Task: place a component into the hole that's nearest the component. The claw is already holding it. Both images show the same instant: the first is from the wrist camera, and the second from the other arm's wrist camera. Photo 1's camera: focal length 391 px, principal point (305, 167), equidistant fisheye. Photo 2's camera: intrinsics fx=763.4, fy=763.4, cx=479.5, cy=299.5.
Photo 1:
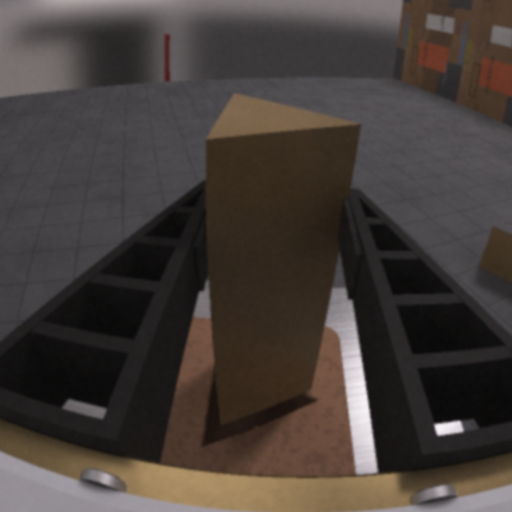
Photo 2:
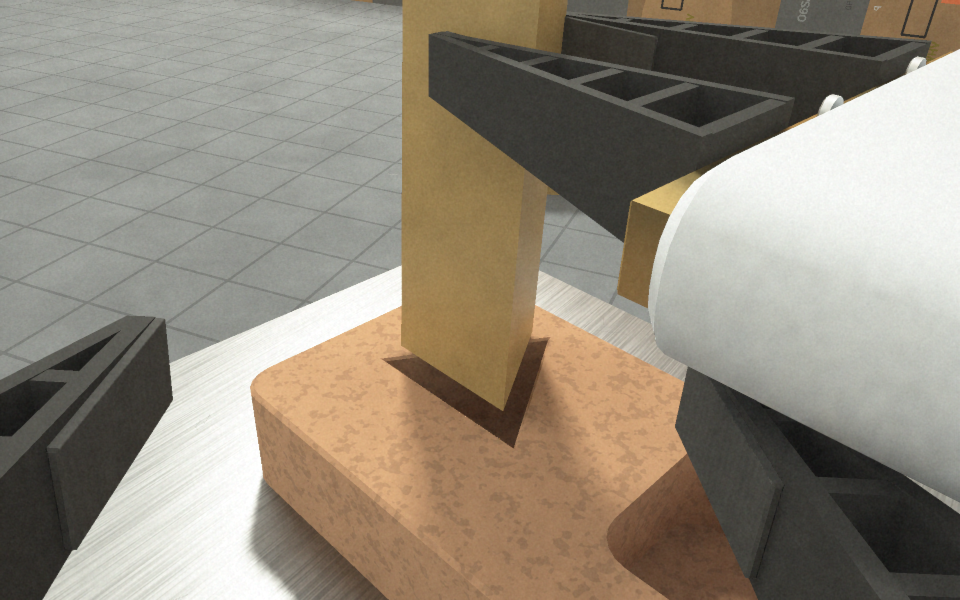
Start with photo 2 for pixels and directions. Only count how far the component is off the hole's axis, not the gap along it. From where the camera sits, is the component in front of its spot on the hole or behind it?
behind
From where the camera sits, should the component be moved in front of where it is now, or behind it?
in front
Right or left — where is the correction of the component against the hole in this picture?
Right
